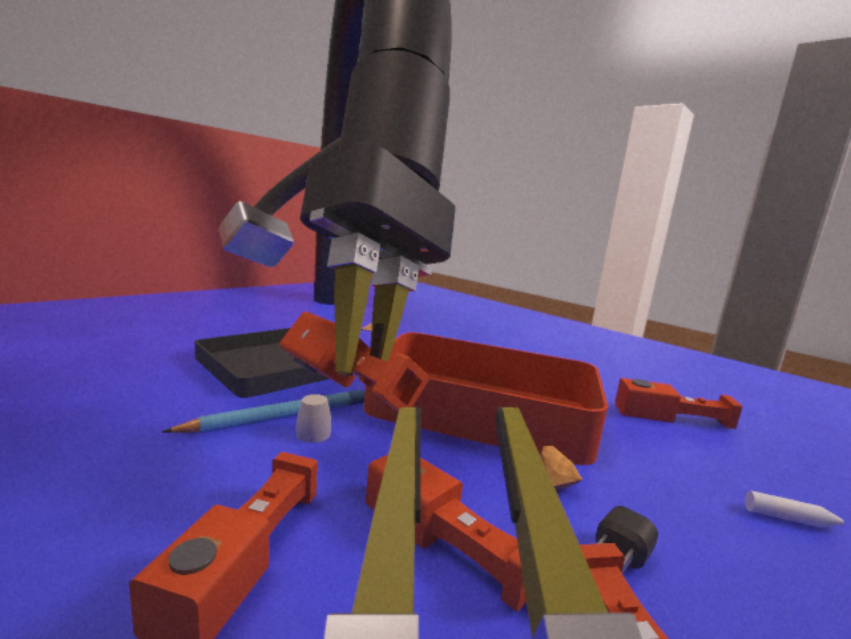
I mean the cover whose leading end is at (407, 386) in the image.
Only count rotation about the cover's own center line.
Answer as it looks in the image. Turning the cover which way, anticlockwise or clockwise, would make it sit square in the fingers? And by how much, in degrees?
anticlockwise, 20°
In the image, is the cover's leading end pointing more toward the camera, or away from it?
toward
